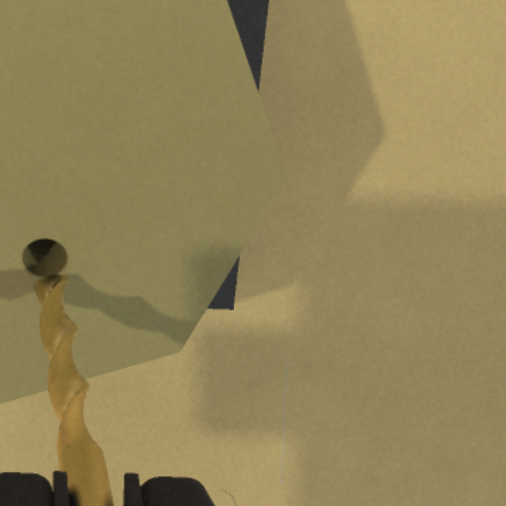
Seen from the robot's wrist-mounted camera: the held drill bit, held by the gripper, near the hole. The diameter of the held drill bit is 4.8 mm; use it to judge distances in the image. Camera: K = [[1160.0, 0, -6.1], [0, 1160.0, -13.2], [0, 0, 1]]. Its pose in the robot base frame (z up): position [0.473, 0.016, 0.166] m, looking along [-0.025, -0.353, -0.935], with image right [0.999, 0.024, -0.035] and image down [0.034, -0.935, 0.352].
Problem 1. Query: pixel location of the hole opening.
(44, 258)
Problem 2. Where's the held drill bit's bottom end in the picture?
(51, 282)
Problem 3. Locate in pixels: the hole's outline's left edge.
(22, 259)
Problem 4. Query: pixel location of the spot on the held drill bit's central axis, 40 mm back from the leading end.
(85, 486)
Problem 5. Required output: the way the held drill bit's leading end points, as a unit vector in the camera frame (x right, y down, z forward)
[-0.04, -0.25, 0.97]
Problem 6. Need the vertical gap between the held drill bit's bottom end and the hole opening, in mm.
0.4 mm
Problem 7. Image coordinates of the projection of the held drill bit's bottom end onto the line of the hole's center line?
(44, 260)
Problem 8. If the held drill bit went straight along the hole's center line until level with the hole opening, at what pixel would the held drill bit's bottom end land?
(51, 281)
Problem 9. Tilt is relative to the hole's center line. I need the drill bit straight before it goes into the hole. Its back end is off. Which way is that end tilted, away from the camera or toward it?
Toward the camera.
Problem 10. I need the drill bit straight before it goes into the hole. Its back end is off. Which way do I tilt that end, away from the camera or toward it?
Away from the camera.
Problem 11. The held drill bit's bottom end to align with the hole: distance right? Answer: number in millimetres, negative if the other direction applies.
-0.8
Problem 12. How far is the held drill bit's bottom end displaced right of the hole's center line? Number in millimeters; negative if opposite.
+0.8
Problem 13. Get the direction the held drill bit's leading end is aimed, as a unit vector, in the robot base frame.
[-0.07, -0.10, -0.99]
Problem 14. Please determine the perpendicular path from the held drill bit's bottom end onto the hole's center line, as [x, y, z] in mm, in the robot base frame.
[-1.0, 3.4, 0.0]
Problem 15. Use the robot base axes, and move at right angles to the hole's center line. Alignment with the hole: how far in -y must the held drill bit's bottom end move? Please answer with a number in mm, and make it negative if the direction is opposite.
-3.4
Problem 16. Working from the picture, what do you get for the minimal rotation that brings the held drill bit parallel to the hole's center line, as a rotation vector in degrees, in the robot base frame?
[6, -4, 0]
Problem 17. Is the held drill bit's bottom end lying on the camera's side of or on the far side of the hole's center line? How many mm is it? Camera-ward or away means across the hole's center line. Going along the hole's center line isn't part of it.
Far side, 3.5 mm
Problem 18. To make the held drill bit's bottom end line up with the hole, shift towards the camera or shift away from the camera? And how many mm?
Towards, 3.5 mm
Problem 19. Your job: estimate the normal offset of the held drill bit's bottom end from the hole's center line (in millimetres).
3.5 mm
